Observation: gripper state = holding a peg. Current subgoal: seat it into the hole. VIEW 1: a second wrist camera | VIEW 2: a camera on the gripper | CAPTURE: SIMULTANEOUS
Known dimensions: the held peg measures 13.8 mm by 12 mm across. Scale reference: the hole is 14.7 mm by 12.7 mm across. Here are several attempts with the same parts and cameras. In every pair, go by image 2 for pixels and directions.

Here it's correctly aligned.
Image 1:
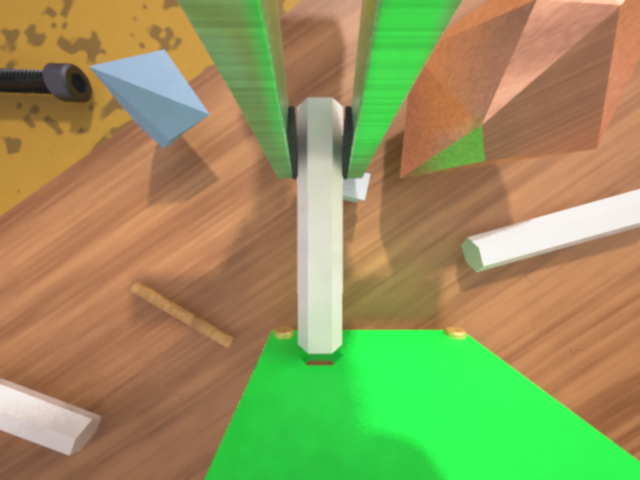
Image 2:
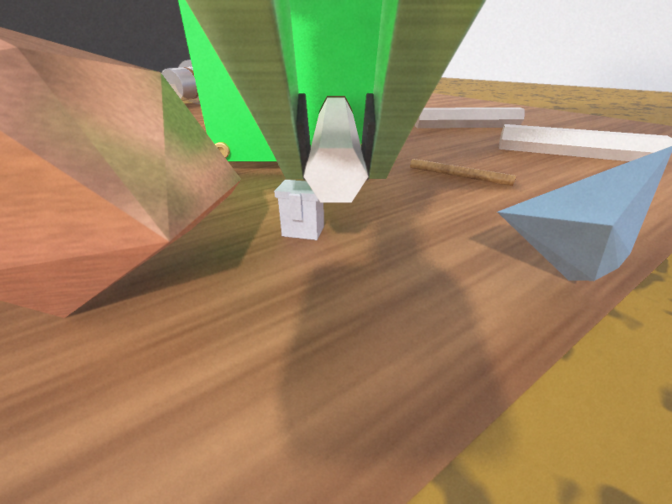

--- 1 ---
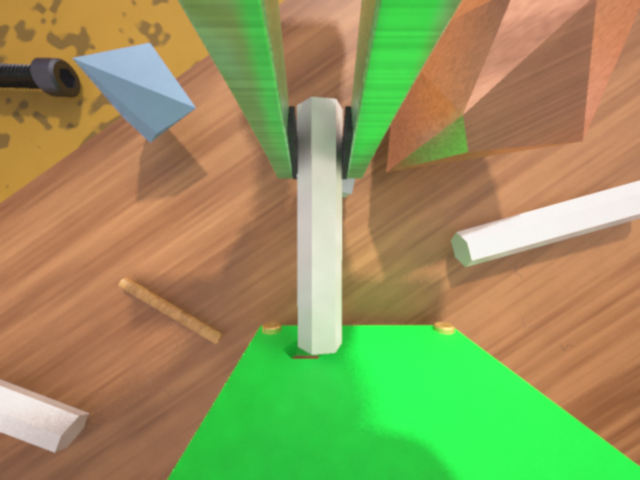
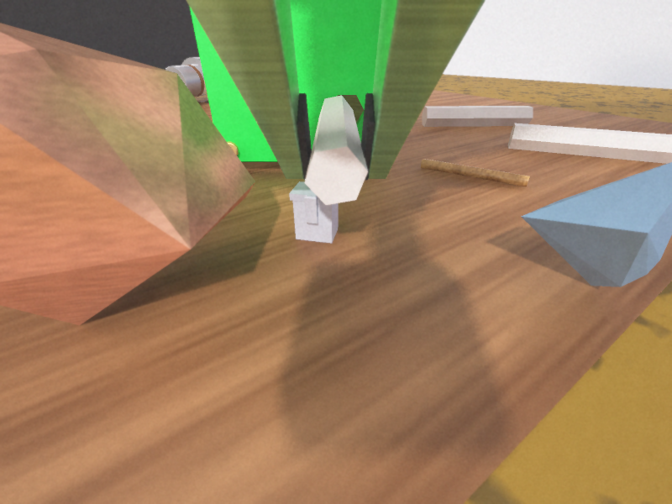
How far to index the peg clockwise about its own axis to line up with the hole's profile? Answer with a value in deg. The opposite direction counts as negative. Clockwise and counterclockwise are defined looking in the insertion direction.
11
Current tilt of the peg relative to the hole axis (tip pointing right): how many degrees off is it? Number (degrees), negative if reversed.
0
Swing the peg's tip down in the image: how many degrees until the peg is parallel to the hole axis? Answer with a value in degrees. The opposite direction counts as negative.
0
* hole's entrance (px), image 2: x=346, y=112
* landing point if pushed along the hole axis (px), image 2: x=335, y=112
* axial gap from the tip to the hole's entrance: 1 mm

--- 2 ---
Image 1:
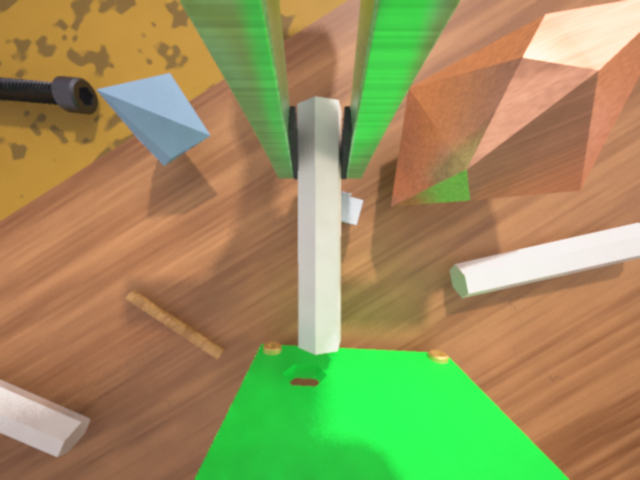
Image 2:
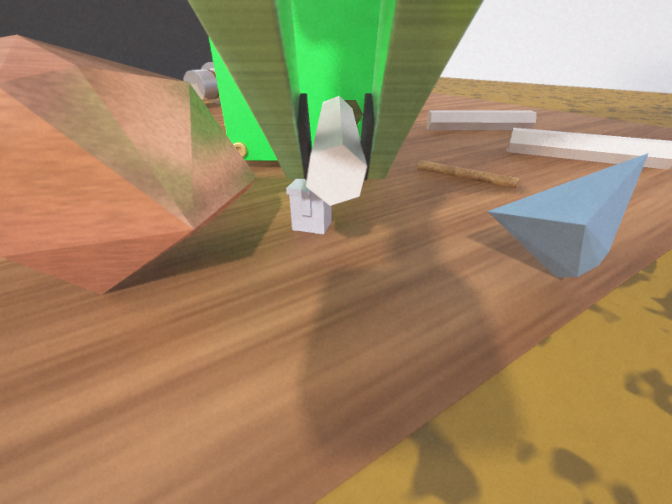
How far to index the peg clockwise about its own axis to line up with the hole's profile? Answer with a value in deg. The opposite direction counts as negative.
19
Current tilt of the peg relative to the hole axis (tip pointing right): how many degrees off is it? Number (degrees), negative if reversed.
-3
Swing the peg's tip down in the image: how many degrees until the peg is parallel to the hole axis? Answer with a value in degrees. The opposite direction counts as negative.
0
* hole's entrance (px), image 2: x=347, y=115
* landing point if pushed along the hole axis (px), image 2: x=337, y=109
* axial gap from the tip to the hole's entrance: 11 mm
